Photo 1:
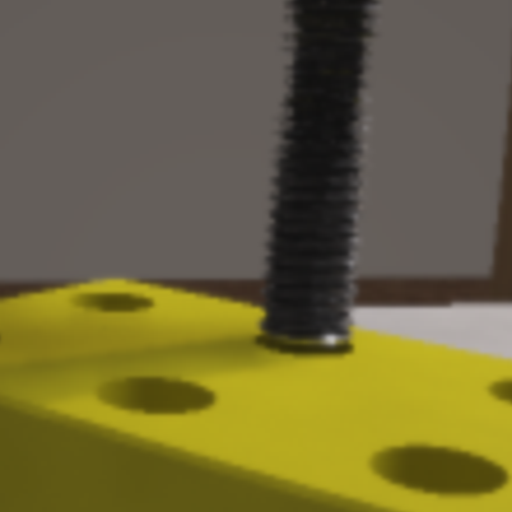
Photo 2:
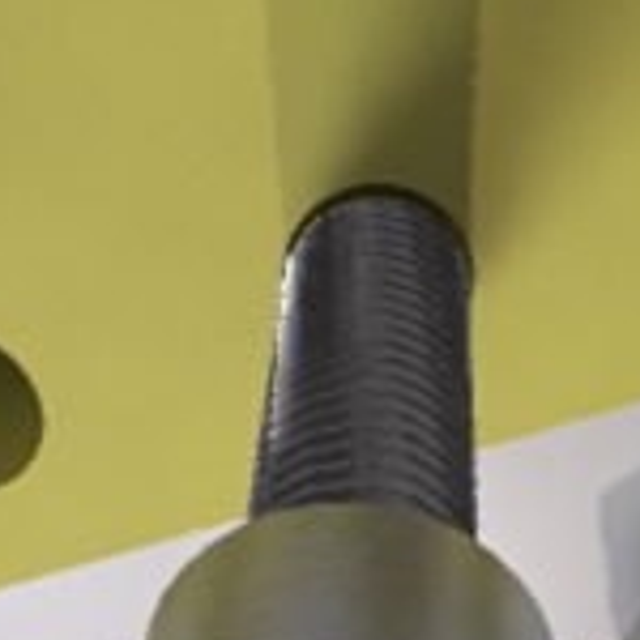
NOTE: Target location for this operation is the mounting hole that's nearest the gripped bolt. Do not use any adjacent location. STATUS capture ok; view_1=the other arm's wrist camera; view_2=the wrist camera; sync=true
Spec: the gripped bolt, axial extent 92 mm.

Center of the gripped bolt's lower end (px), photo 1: [305, 334]
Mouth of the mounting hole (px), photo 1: [304, 343]
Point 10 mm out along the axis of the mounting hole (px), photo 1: [308, 295]
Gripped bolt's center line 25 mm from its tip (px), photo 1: [315, 212]
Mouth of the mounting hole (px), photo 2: [378, 278]
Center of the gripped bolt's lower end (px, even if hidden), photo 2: [377, 285]
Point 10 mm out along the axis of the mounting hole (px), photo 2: [375, 318]
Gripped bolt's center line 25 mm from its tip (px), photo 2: [370, 394]
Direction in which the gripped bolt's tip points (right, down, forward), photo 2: [0.03, -0.62, 0.78]
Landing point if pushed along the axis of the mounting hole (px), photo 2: [378, 278]
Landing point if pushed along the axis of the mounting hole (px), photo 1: [304, 343]
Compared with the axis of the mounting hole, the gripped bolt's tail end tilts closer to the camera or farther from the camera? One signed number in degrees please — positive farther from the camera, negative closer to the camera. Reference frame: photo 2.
0
